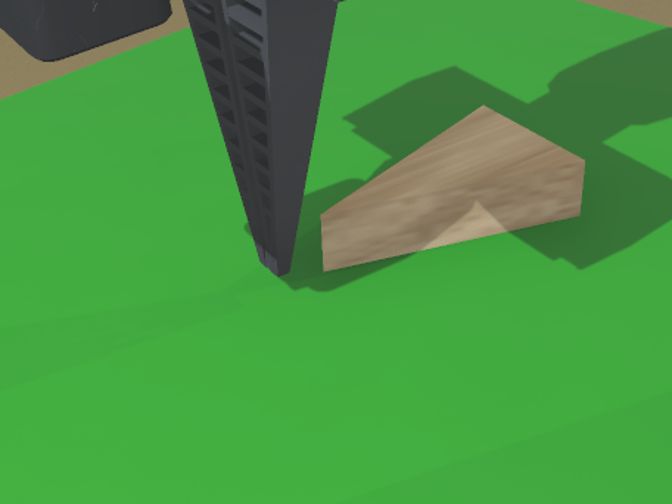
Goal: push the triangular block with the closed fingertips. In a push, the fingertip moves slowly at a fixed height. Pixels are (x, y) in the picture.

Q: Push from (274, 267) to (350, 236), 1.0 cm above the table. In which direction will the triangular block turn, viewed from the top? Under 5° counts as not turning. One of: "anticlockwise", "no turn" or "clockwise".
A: no turn

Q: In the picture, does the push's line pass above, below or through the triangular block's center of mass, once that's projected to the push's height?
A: Through it

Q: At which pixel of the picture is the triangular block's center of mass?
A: (466, 185)
